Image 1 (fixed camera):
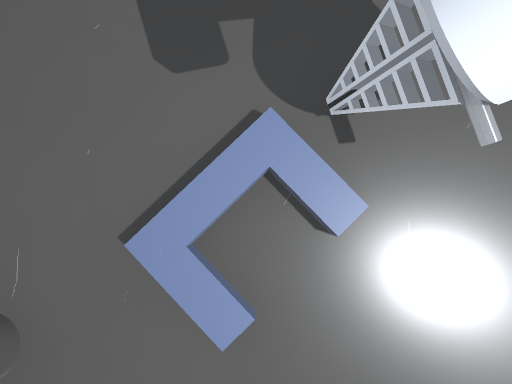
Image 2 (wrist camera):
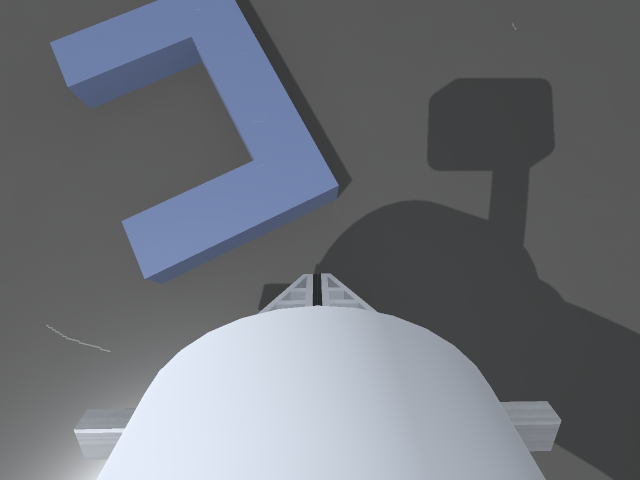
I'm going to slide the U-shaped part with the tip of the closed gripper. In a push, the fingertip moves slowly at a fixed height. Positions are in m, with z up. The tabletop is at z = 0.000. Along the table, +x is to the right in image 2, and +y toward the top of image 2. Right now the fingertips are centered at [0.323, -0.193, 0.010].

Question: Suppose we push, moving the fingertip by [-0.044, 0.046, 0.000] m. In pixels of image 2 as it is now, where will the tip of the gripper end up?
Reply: [214, 170]

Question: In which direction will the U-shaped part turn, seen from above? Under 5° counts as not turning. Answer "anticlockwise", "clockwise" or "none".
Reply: clockwise
